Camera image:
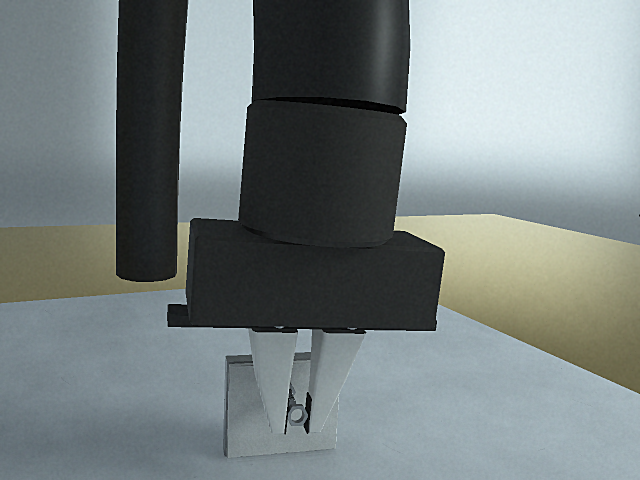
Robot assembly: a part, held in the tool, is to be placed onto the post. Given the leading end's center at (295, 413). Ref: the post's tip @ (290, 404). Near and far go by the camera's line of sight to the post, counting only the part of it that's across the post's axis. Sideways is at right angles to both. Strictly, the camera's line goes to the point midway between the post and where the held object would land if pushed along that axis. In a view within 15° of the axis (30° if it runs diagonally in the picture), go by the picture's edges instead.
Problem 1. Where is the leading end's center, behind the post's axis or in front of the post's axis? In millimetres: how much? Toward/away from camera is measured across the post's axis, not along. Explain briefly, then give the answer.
Leading end at (295, 413), post at (290, 404)
Gap along the axis ≈ 10.6 mm
Pushed straight on, it lands at (291, 403)
Its miss has a component of 0.2 px toward the viewer
Scale that way ≈ 1.73 px/mm
Offset = 0.2 / 1.73 = 0.1 mm
Final answer: In front, 0.1 mm

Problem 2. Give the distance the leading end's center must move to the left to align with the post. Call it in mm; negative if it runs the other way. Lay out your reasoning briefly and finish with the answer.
Leading end at (295, 413), post at (290, 404)
Gap along the axis ≈ 10.6 mm
Pushed straight on, it lands at (291, 403)
Its miss has a component of 0.4 px to the right
Scale that way ≈ 1.95 px/mm
Offset = 0.4 / 1.95 = 0.2 mm
Final answer: +0.2

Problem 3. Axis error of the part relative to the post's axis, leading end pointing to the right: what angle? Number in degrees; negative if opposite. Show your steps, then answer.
Leading end at (295, 413)
10 mm back along its center line: (299, 418)
If it were straight, that would be at (299, 423)
The difference has a component of 1.8 px to the right
At about 2.08 px/mm, that's 1.8 / 2.08 = 0.9 mm
Its tail end leans asin(0.9 / 10) = 5° that way, so its leading end points to the left
Final answer: -5
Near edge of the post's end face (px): (288, 399)
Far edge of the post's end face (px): (293, 408)
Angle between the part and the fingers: 77 deg
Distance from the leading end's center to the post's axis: 0.2 mm
